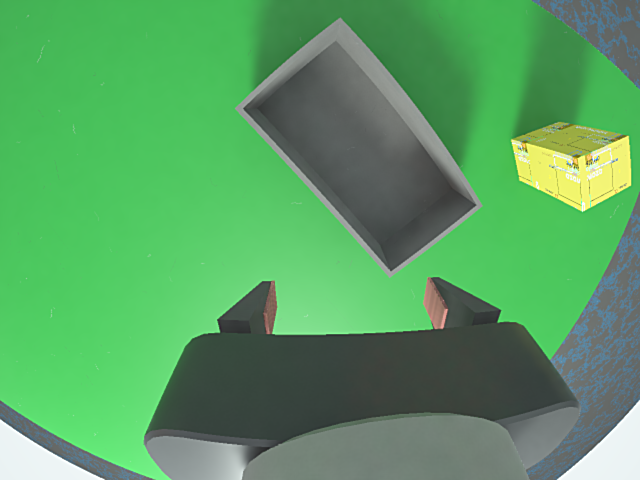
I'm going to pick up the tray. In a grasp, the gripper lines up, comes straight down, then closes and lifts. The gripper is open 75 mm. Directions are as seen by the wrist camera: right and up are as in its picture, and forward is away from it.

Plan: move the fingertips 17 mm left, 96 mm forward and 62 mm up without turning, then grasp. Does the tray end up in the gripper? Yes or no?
Yes
